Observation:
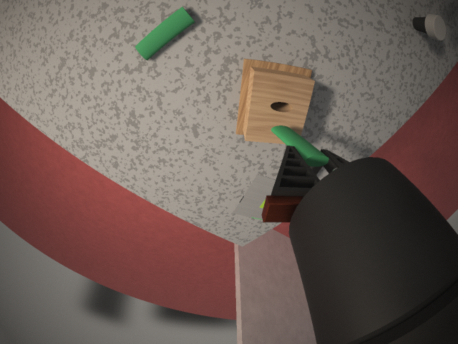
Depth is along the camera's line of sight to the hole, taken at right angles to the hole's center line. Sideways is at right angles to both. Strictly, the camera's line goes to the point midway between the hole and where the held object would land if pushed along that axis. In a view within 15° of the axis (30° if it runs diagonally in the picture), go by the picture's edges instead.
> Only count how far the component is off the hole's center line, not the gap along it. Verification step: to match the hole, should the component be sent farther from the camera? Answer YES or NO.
NO
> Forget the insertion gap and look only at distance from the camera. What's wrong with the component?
Too far from the camera.
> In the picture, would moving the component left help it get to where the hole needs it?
No
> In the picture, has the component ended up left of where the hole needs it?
Yes
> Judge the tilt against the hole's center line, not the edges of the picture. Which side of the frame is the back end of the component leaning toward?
Right
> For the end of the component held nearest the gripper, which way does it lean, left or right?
right
